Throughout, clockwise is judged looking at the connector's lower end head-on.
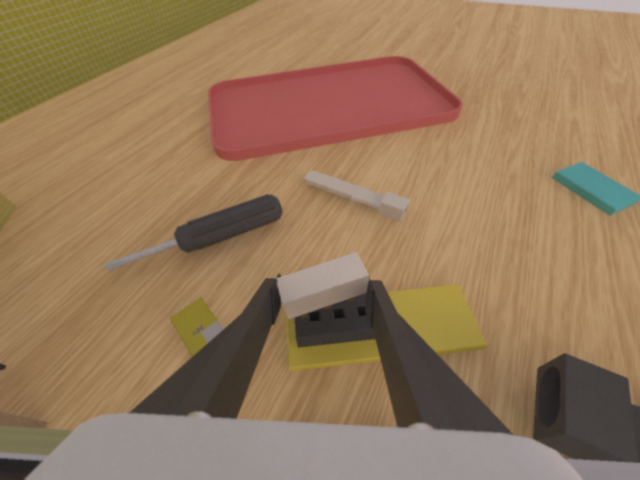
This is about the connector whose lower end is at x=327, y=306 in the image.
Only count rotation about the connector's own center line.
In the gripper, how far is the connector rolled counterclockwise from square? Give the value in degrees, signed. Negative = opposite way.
-20
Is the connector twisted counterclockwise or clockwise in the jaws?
Clockwise
